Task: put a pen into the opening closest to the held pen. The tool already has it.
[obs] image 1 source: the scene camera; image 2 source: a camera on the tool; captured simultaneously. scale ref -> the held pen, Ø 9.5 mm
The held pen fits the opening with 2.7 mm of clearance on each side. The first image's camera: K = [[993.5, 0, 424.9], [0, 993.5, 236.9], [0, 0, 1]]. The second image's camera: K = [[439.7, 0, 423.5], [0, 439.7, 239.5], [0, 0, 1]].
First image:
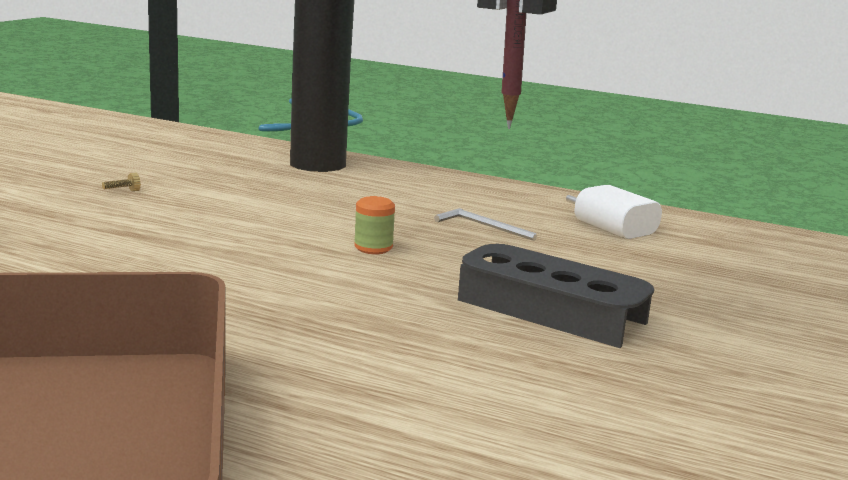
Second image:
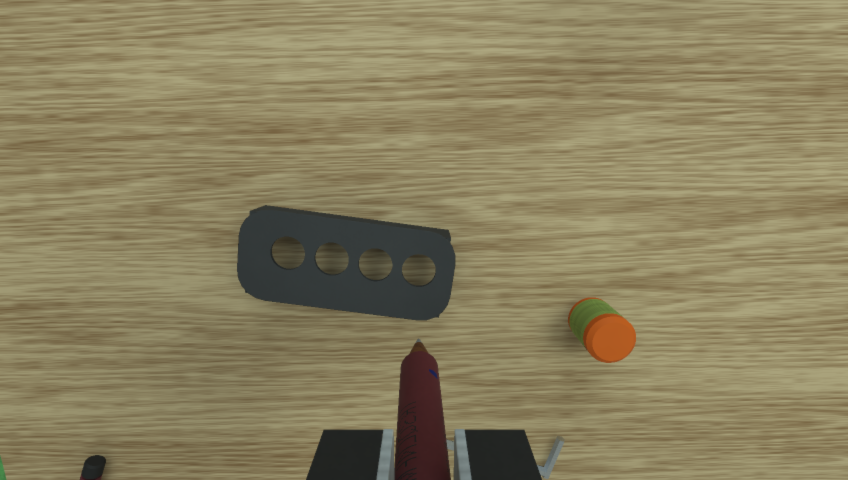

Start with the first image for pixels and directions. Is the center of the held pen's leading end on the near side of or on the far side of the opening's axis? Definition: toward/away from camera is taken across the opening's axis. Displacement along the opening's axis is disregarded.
Far side
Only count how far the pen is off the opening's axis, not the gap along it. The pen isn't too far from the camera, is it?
Yes, it is.
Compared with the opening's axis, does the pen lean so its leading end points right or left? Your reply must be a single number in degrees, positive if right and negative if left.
2
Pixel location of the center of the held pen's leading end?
(508, 128)
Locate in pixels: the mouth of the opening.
(497, 258)
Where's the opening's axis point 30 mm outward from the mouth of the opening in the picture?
(502, 201)
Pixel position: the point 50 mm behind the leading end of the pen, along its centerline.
(515, 25)
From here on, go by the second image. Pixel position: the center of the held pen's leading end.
(418, 340)
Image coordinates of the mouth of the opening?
(418, 270)
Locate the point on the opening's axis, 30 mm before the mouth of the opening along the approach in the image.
(417, 292)
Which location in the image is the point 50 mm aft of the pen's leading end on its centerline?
(421, 454)
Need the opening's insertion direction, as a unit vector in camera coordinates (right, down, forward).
[0.00, -0.21, 0.98]
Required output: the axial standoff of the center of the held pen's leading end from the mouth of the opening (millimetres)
67 mm
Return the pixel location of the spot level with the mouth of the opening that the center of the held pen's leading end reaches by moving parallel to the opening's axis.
(420, 274)
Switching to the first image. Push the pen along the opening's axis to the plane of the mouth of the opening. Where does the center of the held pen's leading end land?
(497, 256)
